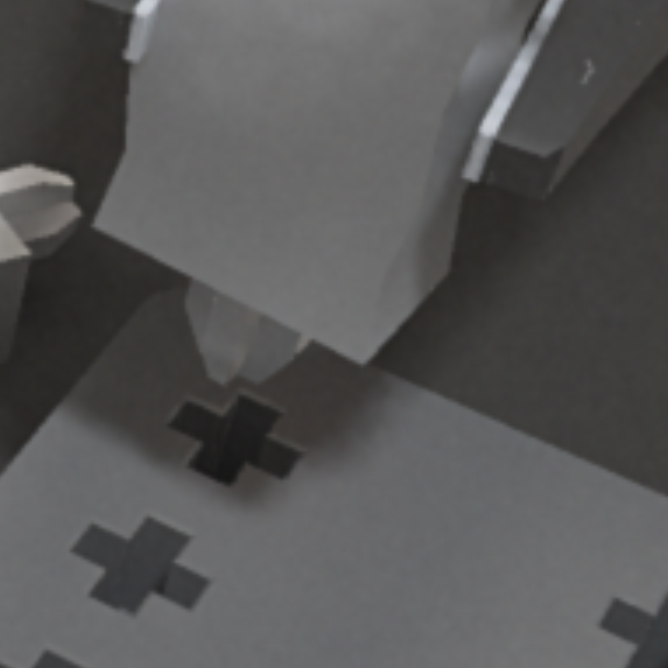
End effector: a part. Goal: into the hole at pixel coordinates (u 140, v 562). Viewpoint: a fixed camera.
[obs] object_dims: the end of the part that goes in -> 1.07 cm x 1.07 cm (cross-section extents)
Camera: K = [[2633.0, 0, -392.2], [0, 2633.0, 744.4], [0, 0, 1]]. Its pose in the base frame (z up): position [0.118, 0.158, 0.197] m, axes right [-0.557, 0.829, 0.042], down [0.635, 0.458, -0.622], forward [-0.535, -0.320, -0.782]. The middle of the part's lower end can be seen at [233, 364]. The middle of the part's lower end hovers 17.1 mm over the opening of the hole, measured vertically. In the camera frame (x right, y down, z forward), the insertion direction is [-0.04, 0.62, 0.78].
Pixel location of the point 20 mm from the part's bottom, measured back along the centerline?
[289, 184]
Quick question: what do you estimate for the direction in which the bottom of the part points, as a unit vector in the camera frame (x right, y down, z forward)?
[-0.04, 0.62, 0.78]
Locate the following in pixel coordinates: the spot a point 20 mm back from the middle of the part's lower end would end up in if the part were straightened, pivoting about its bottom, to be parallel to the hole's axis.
[289, 184]
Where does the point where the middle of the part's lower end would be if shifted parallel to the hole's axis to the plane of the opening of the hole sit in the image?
[192, 499]
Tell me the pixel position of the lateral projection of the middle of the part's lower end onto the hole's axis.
[180, 427]
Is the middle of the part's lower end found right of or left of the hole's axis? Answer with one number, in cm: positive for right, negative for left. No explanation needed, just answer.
0.3
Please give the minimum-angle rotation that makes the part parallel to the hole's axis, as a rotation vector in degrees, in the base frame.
[0, 0, 0]
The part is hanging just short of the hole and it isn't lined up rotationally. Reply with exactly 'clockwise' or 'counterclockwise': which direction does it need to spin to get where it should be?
counterclockwise
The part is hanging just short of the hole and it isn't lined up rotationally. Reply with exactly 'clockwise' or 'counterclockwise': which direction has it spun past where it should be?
clockwise
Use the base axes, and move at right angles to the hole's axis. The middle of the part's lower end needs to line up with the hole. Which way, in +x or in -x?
+x
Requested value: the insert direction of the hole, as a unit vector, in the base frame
[0.00, 0.00, -1.00]
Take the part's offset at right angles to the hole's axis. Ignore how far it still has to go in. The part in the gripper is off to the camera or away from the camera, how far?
Away from the camera, 10 mm.
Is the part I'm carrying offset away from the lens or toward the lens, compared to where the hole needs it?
It's offset away from the lens.
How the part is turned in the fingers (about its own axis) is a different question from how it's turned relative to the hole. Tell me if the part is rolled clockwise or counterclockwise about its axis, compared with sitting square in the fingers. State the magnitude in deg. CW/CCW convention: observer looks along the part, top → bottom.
10° clockwise
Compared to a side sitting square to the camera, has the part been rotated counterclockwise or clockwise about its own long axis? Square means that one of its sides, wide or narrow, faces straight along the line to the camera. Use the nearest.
Clockwise
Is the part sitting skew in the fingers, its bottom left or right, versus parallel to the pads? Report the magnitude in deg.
0°
